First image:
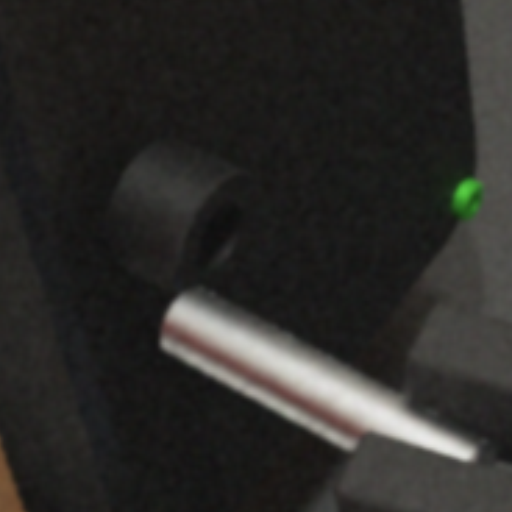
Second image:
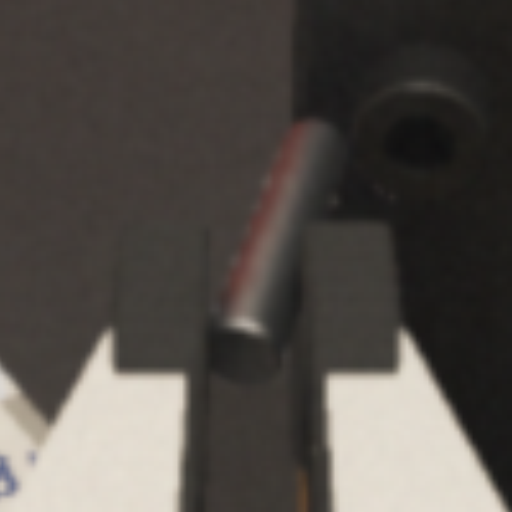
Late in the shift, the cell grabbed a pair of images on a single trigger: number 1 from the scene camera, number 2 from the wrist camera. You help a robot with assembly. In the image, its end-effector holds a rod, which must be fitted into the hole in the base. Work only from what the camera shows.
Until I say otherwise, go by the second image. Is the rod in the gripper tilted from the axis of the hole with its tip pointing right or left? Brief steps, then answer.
Tip at [315, 149]
30 mm back along its center line: [246, 340]
If it were straight, that would be at [268, 343]
The difference has a component of 22.3 px left
At about 12.78 px/mm, that's 22.3 / 12.78 = 1.7 mm
Its back end leans asin(1.7 / 30) = 3° that way, so its tip points right
=> right
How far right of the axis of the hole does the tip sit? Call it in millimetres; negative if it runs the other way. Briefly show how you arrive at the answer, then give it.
Tip at [315, 149], hole at [419, 145]
Gap along the axis ≈ 2.5 mm
Pushed straight in, it lands at [318, 135]
Its miss has a component of 100.7 px left
Scale that way ≈ 10.74 px/mm
Offset = 100.7 / 10.74 = 9.4 mm
=> -9.4
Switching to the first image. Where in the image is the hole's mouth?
[219, 237]
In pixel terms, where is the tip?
[181, 317]
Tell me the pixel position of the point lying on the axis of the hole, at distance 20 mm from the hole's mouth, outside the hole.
[405, 322]
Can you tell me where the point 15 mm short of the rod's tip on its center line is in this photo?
[316, 391]
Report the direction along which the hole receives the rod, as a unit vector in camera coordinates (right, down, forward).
[-0.87, -0.40, 0.29]
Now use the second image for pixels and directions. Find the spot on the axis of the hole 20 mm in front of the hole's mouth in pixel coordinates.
[401, 266]
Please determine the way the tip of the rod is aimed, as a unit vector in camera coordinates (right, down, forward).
[0.21, -0.50, 0.84]
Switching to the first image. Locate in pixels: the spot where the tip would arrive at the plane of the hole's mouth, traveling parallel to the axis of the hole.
[158, 307]
